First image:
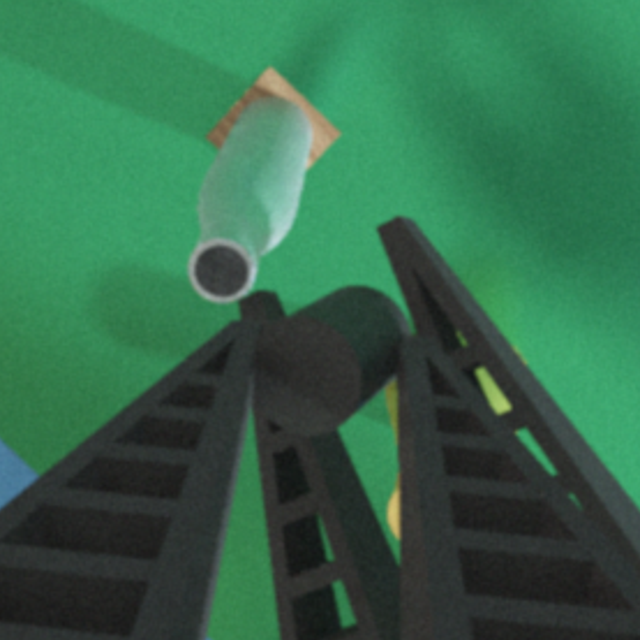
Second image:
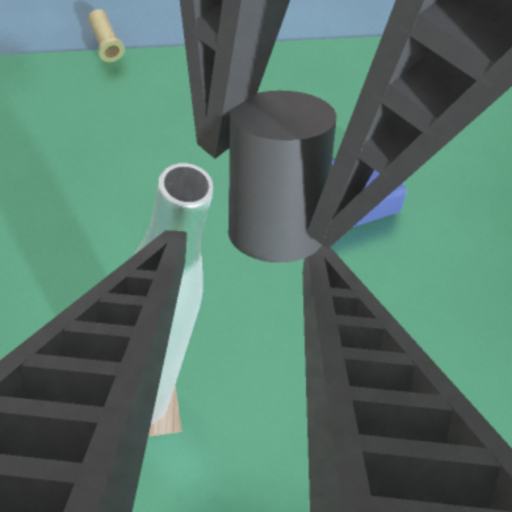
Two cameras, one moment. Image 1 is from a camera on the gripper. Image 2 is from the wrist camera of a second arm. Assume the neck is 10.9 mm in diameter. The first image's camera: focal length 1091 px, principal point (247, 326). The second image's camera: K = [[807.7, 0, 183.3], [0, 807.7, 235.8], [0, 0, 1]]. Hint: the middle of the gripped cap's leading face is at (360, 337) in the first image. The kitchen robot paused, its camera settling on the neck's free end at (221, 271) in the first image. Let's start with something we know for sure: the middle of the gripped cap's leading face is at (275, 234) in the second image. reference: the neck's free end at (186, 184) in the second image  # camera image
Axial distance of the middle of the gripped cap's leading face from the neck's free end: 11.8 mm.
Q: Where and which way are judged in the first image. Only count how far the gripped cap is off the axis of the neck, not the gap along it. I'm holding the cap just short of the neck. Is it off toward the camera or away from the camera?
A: It's off away from the camera.
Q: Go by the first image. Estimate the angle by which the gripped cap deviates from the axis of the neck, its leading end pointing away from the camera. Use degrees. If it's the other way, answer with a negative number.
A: 5
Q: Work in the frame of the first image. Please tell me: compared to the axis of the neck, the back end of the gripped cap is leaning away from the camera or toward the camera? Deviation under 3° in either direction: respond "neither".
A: Toward
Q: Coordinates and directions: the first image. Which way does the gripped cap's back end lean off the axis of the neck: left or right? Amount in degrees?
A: 20° left
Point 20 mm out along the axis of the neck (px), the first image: (203, 317)
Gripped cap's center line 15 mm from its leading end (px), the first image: (324, 361)
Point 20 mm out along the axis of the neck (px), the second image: (203, 112)
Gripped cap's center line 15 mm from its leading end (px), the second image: (280, 158)
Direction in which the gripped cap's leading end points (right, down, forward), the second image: [0.02, 0.80, 0.59]
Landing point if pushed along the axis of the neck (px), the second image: (260, 271)
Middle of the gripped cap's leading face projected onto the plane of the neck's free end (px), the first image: (360, 309)
